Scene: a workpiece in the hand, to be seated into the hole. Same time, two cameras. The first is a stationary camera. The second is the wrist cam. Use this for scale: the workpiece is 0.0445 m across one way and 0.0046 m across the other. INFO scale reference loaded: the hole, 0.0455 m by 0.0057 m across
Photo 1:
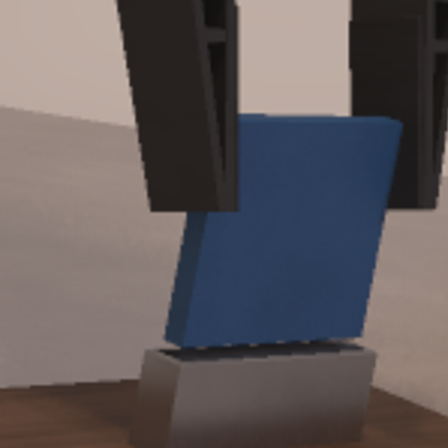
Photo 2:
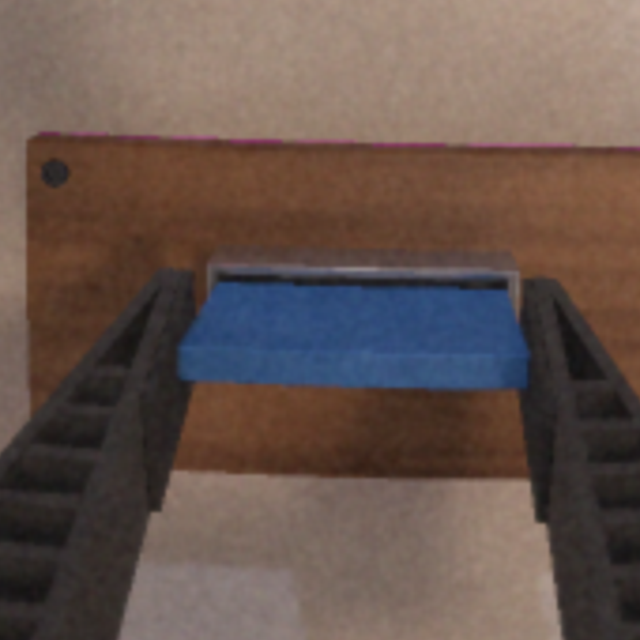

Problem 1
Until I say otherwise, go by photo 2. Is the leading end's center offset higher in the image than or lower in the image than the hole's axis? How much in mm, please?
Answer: Lower, 0.4 mm

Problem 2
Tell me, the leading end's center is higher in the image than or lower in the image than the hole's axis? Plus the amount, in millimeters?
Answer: Lower, 0.4 mm

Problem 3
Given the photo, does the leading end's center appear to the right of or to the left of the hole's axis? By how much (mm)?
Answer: 0.0 mm
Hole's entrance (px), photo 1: (264, 349)
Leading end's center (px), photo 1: (265, 339)
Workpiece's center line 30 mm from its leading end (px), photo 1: (297, 171)
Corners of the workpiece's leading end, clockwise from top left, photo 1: (163, 340), (342, 330), (361, 338), (182, 348)
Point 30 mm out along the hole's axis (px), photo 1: (296, 182)
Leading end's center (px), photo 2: (361, 301)
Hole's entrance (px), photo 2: (361, 296)
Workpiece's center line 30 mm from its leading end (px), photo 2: (355, 351)
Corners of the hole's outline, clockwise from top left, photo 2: (216, 274), (508, 281), (507, 316), (216, 309)
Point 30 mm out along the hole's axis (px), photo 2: (355, 344)
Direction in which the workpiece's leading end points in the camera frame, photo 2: [0.00, 0.01, 1.00]
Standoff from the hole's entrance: 1.8 mm
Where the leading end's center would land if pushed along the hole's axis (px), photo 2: (361, 298)
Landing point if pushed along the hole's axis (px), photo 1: (263, 349)

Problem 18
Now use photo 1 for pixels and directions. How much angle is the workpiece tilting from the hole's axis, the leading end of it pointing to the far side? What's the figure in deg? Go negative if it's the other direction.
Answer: 0
